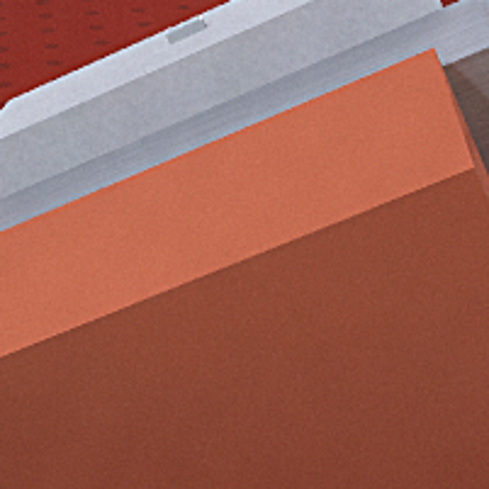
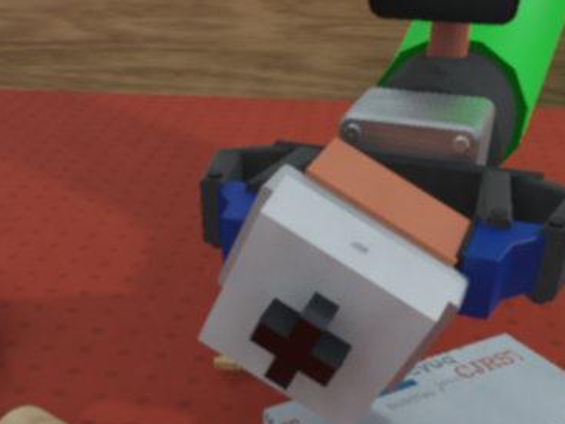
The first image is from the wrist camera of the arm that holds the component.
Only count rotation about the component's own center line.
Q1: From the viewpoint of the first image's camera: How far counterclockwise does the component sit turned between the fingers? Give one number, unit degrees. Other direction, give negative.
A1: 25.2
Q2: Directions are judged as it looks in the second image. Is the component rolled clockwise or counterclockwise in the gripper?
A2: Clockwise
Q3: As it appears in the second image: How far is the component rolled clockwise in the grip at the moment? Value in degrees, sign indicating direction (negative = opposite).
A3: 25.2
